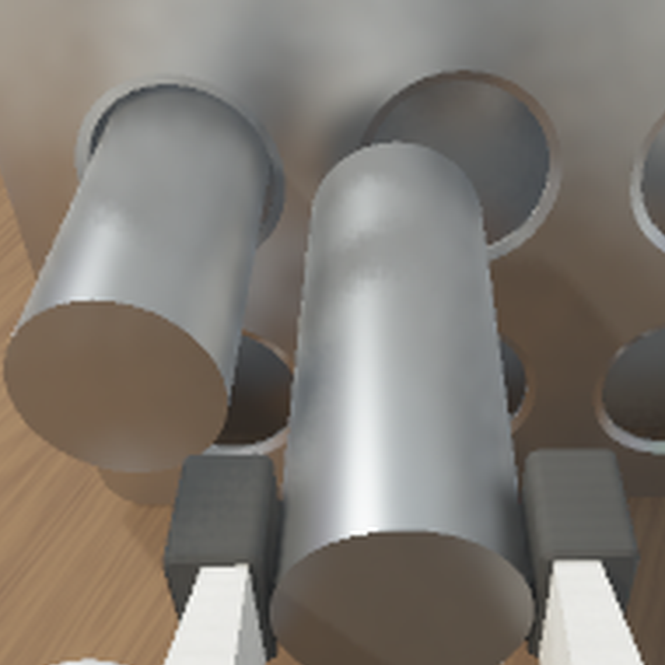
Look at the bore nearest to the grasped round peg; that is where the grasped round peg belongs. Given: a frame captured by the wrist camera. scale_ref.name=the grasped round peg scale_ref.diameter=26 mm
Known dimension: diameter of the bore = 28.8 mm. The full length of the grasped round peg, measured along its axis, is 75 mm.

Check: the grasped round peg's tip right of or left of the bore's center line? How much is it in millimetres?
left, 10.0 mm

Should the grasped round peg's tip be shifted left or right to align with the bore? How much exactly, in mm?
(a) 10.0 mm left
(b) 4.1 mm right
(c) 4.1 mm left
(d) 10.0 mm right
d

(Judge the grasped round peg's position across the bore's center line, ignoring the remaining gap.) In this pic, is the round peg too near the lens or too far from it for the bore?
Too far

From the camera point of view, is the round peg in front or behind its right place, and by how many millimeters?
Behind, 2.4 mm

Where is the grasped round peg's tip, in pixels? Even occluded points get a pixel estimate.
(396, 225)

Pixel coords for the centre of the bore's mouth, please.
(458, 176)

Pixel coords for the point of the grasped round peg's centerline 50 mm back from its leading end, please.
(399, 446)

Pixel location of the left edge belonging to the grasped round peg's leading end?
(311, 231)

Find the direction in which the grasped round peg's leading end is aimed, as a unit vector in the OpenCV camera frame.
[-0.01, -0.73, 0.69]

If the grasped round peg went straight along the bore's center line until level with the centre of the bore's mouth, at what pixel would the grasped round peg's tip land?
(396, 195)

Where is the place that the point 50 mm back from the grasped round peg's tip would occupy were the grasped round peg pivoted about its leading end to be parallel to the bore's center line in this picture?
(399, 446)
